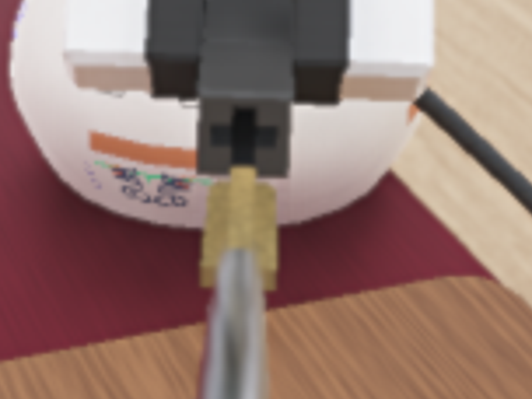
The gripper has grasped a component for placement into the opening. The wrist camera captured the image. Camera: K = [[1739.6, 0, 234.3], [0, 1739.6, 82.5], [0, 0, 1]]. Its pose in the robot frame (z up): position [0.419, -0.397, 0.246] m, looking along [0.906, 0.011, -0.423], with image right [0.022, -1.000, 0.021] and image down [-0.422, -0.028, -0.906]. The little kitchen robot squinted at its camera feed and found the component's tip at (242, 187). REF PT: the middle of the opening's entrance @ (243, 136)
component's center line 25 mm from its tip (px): (234, 367)
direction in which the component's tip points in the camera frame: [0.03, -0.45, 0.89]
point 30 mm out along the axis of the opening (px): (236, 314)
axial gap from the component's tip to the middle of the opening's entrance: 9.7 mm
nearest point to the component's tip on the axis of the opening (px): (241, 187)
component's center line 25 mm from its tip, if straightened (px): (236, 351)
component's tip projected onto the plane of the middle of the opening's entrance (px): (244, 137)
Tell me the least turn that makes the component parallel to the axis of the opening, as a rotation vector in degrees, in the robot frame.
[0, 3, 0]
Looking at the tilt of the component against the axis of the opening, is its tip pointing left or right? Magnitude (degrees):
0°
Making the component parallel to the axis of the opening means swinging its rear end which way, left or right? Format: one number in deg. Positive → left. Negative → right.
0
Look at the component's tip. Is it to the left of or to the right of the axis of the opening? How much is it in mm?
right, 0.1 mm
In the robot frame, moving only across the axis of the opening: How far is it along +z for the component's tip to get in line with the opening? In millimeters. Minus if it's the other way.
0.0
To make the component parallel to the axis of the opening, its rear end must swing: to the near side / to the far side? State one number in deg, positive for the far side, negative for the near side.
-3
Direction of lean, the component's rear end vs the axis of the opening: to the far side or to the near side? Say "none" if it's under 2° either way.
far side
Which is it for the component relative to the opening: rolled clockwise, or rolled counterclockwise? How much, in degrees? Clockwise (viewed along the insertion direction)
0°
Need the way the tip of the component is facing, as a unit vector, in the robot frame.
[1.00, -0.01, 0.03]
